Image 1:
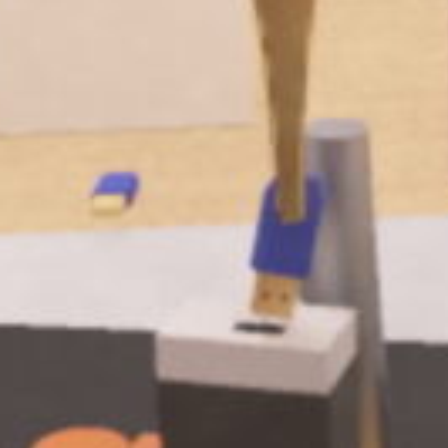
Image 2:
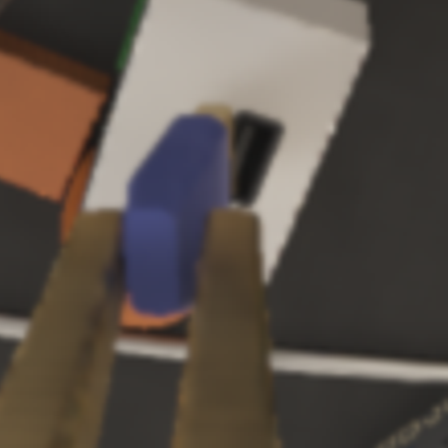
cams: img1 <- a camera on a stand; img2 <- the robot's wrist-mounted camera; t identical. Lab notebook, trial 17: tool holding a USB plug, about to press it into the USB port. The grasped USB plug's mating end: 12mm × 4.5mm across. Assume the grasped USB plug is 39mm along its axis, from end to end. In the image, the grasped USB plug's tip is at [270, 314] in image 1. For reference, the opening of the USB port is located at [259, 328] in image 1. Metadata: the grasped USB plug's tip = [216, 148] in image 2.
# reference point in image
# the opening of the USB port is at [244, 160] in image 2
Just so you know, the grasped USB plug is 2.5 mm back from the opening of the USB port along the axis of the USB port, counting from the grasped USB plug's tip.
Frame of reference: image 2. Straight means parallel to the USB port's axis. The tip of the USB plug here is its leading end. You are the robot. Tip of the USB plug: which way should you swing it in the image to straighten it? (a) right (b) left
b
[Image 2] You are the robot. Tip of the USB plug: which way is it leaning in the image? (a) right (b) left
a
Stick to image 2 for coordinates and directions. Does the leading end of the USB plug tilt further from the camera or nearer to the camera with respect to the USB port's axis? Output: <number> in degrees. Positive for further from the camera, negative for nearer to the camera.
12
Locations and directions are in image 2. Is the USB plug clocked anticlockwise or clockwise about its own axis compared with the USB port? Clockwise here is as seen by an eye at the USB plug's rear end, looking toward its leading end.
Anticlockwise
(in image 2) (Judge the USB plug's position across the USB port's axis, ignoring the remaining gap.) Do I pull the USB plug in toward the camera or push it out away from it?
Push it out away from the camera, 2.8 mm.
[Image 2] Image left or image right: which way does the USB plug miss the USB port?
Image left
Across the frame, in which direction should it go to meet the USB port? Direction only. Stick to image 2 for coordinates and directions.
right
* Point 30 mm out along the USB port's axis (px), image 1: [255, 224]
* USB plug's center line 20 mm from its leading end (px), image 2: [187, 199]
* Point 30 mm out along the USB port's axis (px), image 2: [232, 296]
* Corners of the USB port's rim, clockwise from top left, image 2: [241, 116], [277, 127], [247, 202], [212, 191]
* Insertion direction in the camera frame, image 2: [0.00, -0.41, 0.91]
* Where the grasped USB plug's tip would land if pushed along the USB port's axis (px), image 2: [217, 138]
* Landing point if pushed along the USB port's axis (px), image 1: [270, 322]
